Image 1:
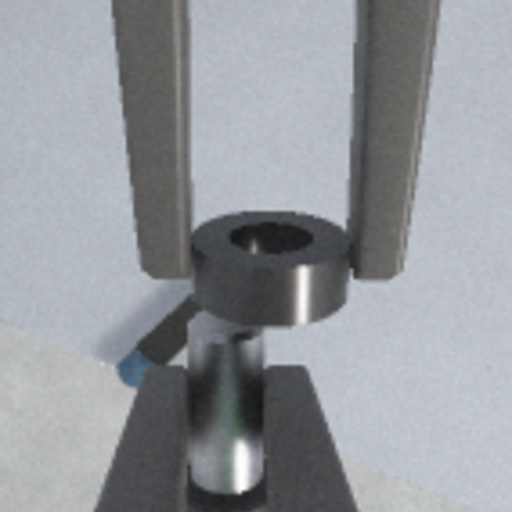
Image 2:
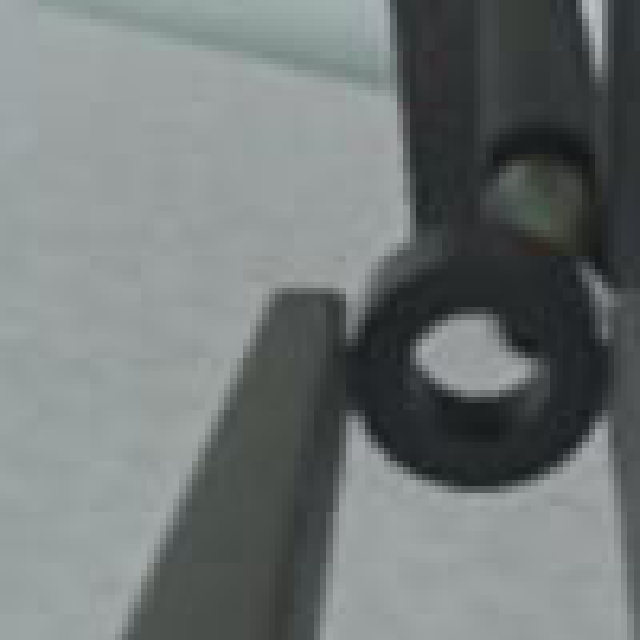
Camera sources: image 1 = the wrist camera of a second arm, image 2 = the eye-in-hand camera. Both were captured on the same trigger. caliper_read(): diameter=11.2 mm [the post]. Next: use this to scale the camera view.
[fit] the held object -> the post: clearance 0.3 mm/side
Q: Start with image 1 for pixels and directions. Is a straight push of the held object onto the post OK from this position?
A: No. Shift the held object 6.2 mm left. Then guide it straight on.
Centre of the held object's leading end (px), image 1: (269, 294)
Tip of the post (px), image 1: (226, 319)
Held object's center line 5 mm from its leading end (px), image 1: (270, 261)
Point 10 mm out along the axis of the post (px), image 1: (226, 255)
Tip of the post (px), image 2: (547, 317)
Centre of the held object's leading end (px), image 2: (478, 335)
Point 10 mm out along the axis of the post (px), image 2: (551, 366)
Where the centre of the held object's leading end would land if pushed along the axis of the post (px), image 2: (478, 315)
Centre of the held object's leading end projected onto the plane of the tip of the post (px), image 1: (269, 320)
